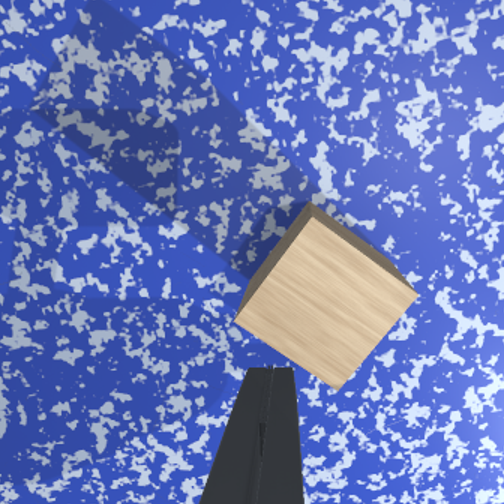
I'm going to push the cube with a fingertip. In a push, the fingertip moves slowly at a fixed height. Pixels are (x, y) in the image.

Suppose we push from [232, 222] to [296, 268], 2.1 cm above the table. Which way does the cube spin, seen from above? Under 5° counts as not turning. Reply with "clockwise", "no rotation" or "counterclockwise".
no rotation

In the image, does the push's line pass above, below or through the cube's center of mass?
Through it

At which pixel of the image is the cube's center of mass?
[322, 286]

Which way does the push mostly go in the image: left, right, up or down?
right
